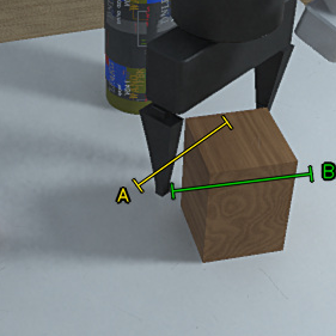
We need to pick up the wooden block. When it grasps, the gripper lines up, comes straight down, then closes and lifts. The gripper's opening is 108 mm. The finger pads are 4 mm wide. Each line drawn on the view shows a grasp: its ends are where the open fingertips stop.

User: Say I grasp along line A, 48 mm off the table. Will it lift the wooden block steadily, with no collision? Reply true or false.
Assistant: false
